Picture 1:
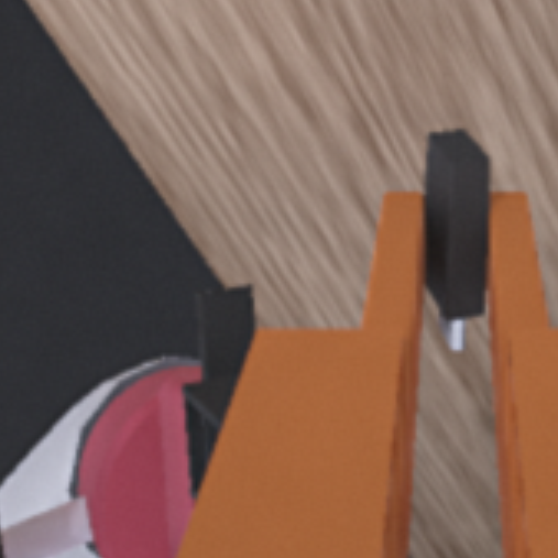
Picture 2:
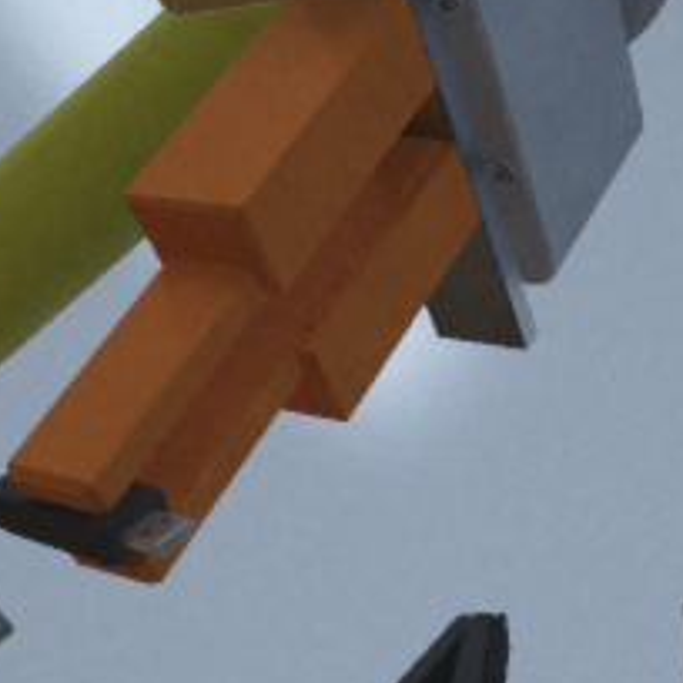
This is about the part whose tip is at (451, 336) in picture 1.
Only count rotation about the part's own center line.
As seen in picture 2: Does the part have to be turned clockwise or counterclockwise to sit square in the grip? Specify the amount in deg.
Counterclockwise, 20 deg
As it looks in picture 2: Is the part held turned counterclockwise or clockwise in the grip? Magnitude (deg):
Clockwise, 20 deg
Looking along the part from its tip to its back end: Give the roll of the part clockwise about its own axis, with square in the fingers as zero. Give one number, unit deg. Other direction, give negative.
20
